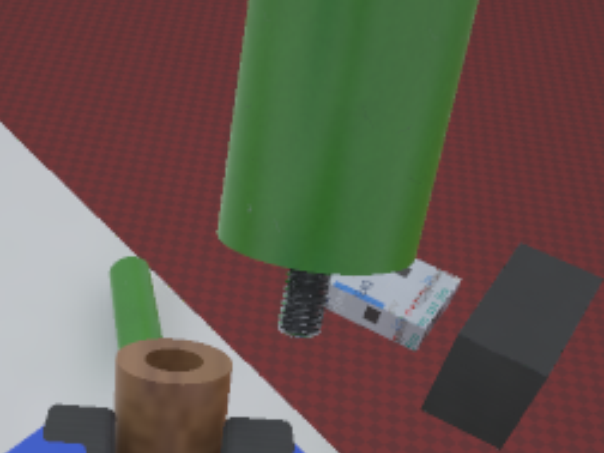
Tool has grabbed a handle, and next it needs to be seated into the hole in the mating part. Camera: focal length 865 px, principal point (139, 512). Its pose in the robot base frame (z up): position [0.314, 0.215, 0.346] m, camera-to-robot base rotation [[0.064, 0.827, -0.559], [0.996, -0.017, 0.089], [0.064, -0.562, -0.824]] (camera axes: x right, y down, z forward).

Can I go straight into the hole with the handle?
No. Move the handle 15.6 mm to the left and 14.0 mm nearer to the camera. Then push it straight in.
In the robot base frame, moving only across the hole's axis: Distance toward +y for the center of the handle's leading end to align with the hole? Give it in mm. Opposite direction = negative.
-18.3
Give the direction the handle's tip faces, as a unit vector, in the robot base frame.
[0.37, -0.04, -0.93]
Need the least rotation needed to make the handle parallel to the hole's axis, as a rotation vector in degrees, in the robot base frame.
[1, -1, 1]
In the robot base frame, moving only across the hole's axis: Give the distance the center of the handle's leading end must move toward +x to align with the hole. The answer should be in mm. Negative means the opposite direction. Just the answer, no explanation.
9.3
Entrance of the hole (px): (174, 359)
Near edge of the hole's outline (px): (170, 371)
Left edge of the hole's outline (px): (144, 357)
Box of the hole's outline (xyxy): [144, 348, 203, 371]
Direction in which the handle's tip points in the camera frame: [-0.08, 0.83, 0.55]
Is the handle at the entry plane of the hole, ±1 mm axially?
Yes
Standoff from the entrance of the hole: 0.2 mm
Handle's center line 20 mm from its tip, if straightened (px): (322, 175)
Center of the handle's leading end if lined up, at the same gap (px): (174, 358)
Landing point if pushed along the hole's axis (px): (298, 332)
